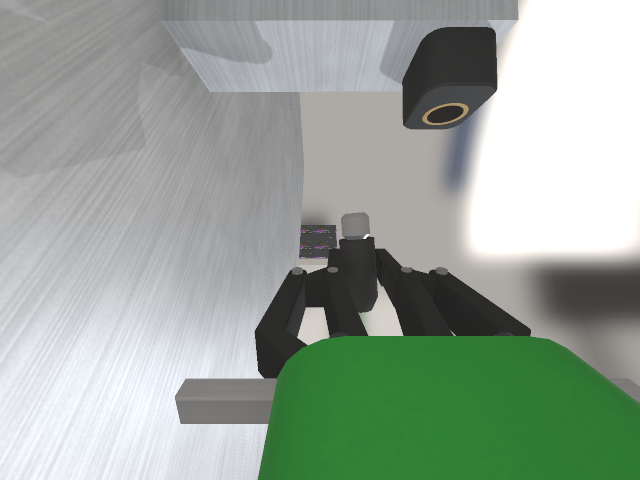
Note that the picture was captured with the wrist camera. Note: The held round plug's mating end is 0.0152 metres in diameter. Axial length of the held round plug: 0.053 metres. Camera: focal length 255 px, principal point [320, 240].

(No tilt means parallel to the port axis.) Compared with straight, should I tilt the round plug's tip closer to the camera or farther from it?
Farther from the camera.
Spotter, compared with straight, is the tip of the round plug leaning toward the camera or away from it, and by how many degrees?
Toward the camera, 9°
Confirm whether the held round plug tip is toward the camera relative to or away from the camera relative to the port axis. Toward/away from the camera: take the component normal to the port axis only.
Away
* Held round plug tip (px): [354, 212]
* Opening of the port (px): [444, 114]
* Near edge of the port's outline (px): [447, 105]
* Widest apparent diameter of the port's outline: 38 px
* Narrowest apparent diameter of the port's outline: 15 px
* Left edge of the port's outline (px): [426, 117]
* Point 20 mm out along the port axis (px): [445, 156]
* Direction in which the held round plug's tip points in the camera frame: [-0.09, -0.99, -0.09]
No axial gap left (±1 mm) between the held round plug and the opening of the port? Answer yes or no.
No
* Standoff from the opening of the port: 44 mm
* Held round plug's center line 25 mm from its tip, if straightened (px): [354, 259]
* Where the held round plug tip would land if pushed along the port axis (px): [353, 132]
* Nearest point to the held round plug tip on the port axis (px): [446, 207]
